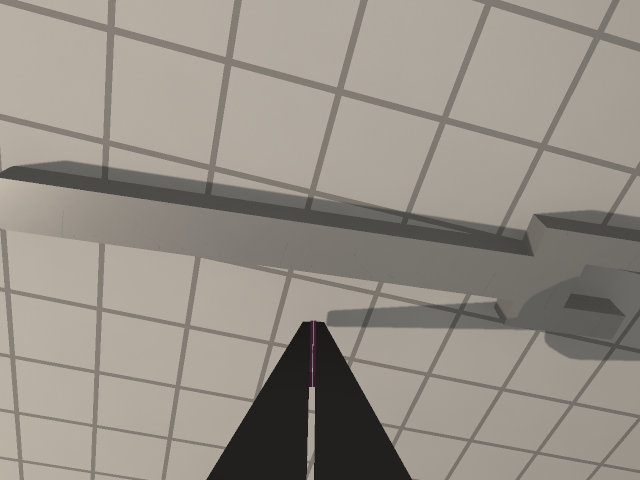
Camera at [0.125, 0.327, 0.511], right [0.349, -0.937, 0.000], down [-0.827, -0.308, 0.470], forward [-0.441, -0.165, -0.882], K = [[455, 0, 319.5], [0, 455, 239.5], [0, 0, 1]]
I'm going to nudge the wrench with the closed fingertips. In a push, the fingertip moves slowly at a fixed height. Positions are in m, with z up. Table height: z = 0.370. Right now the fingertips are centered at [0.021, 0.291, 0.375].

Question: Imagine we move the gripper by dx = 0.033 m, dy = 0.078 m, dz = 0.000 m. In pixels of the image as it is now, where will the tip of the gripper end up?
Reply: [119, 184]

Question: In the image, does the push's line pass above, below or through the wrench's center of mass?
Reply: Below it

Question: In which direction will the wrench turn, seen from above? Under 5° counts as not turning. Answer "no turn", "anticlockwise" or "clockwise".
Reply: clockwise
